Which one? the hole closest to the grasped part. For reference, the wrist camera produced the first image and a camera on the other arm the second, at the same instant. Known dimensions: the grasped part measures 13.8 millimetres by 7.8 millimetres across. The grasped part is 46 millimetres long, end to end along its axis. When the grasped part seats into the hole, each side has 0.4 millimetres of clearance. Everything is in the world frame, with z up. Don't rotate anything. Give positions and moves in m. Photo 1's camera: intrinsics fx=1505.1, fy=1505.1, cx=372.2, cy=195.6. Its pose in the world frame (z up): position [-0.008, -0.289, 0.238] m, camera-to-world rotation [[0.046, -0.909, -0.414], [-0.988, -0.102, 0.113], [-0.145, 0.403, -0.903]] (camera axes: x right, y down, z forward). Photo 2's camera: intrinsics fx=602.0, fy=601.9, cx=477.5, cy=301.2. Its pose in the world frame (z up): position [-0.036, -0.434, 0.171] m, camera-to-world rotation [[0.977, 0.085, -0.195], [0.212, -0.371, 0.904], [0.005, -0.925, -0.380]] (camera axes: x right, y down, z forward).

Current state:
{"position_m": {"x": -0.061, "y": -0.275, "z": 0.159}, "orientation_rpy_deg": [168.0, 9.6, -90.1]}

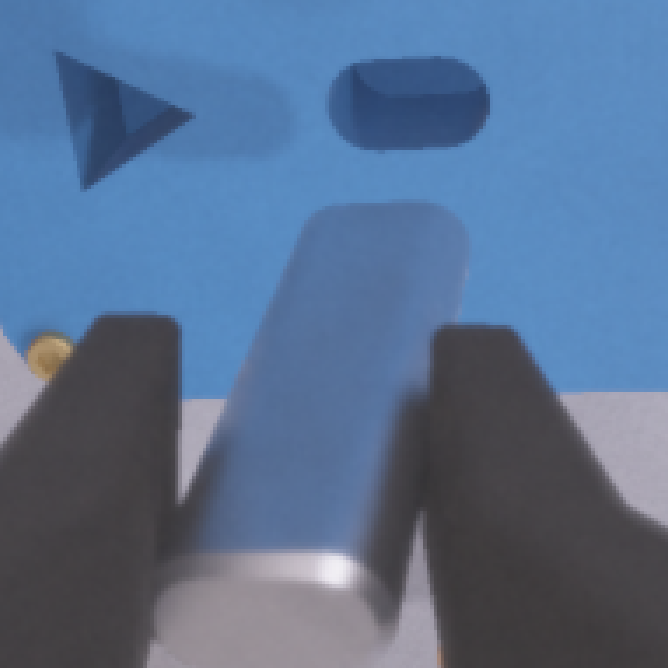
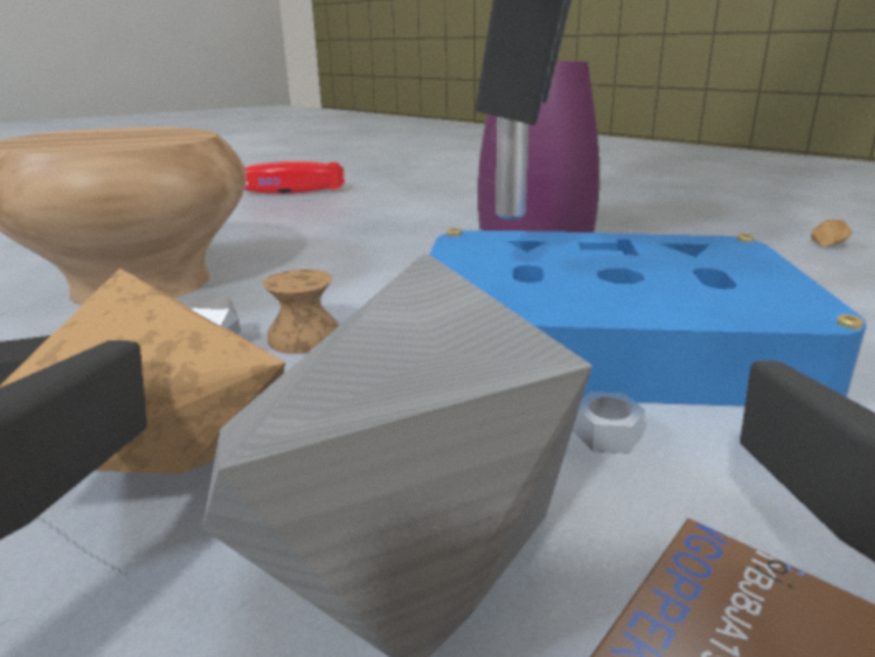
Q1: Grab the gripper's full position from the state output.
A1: {"x": -0.061, "y": -0.275, "z": 0.159}
